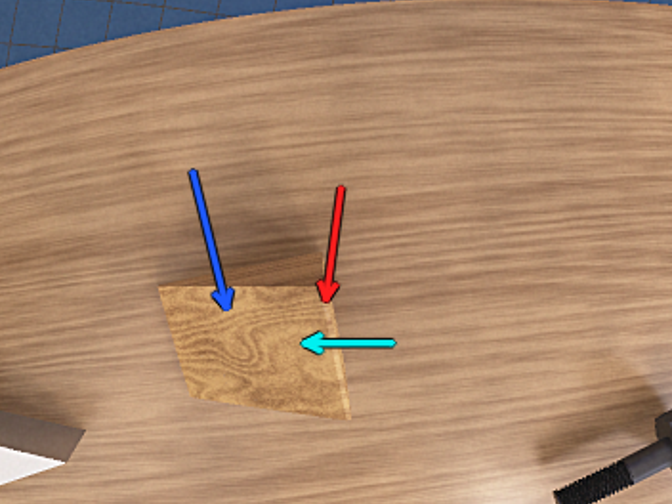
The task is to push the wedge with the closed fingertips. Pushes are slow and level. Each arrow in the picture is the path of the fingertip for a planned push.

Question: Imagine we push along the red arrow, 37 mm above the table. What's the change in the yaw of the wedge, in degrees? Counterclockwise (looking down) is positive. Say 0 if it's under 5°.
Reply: -14
